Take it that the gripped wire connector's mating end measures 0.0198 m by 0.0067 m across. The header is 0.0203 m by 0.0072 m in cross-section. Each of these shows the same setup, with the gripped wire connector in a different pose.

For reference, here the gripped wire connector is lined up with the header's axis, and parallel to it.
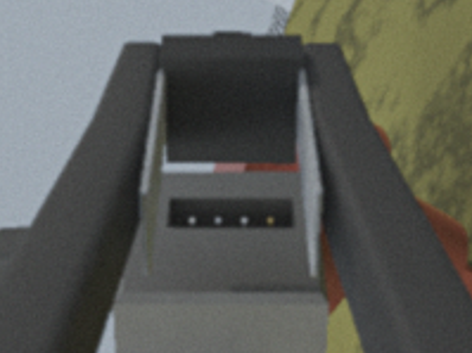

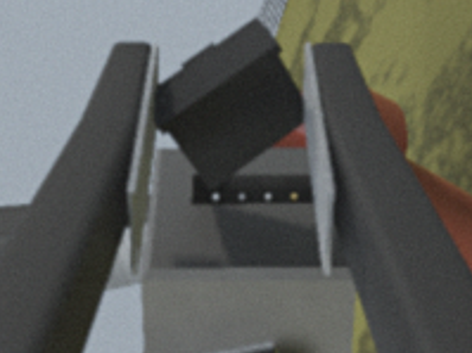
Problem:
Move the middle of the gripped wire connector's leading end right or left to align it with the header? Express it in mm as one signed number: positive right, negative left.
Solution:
0.2

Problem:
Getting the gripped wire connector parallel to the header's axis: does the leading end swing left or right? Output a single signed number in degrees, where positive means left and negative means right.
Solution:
22

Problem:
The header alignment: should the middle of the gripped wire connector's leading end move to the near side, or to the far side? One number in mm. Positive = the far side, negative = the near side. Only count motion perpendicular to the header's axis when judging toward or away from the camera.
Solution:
-2.5

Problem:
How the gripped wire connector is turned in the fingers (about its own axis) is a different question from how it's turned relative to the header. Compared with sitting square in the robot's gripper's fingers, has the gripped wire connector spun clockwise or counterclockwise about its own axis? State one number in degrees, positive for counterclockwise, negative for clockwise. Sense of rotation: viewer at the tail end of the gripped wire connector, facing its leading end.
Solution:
27

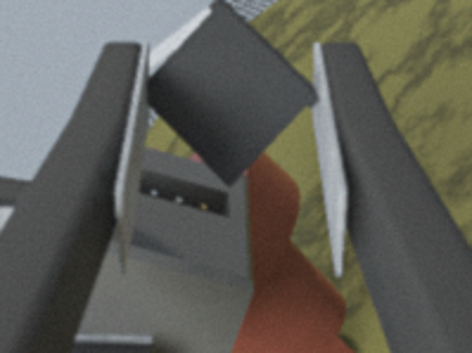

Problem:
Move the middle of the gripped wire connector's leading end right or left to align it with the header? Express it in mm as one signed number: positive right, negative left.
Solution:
0.2

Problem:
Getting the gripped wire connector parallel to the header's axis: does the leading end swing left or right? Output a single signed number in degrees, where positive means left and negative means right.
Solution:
-24

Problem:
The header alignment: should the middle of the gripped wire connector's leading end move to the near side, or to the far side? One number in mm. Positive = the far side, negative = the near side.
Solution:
5.3

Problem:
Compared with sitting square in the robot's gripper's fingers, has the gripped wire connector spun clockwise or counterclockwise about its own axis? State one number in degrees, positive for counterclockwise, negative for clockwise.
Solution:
-11

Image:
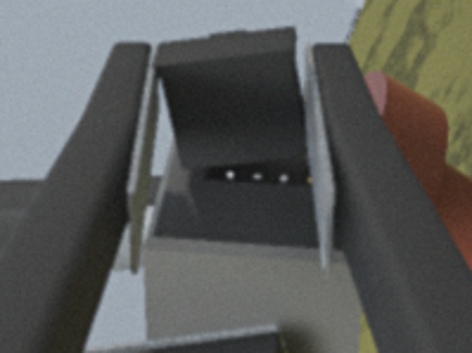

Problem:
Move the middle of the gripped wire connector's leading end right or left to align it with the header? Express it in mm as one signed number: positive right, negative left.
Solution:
3.8

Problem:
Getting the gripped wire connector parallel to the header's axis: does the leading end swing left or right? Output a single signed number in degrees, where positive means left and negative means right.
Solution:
11

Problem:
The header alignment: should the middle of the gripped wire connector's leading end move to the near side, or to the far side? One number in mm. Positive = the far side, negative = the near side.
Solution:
-0.4

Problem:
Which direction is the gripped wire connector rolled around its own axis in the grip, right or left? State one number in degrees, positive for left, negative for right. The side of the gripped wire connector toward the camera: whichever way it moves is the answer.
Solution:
6
